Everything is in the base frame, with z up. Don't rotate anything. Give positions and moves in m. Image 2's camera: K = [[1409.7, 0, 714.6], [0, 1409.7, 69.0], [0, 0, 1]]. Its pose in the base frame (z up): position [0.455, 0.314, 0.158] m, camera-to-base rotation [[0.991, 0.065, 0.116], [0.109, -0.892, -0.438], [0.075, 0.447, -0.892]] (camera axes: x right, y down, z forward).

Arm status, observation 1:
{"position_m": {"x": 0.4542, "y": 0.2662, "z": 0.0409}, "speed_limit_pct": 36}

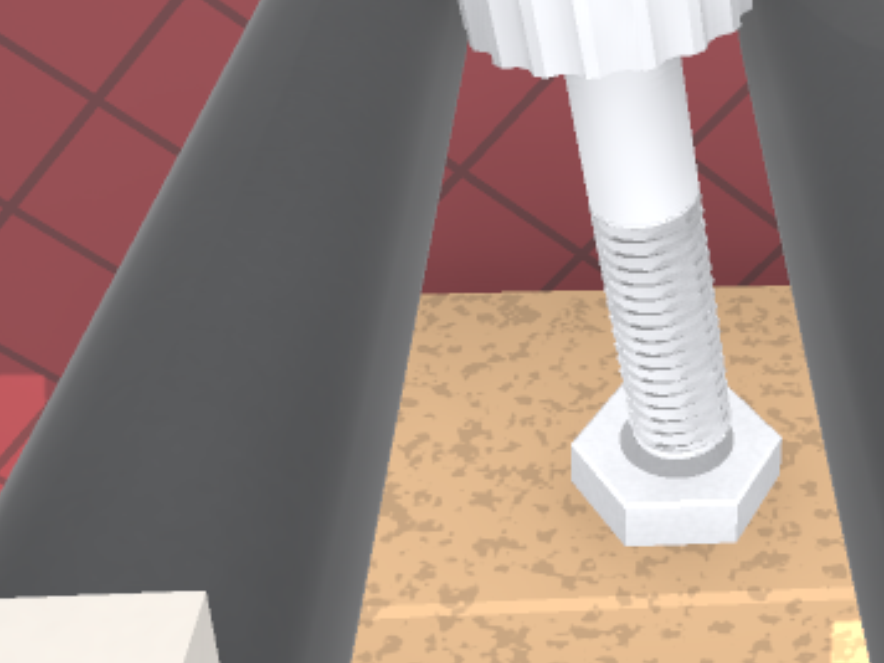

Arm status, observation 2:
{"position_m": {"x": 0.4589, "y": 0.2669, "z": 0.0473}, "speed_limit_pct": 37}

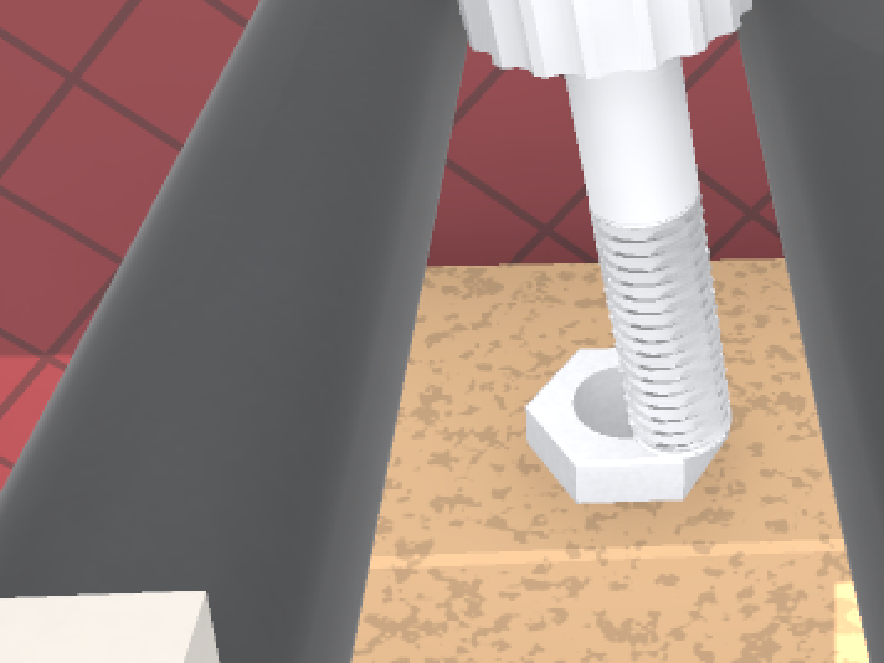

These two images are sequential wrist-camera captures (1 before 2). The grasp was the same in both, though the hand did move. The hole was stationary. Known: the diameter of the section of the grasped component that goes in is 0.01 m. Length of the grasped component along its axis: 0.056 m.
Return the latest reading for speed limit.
37%

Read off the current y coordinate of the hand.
0.2669 m

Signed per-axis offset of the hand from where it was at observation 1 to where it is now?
{"x": 0.0047, "y": 0.0007, "z": 0.0064}
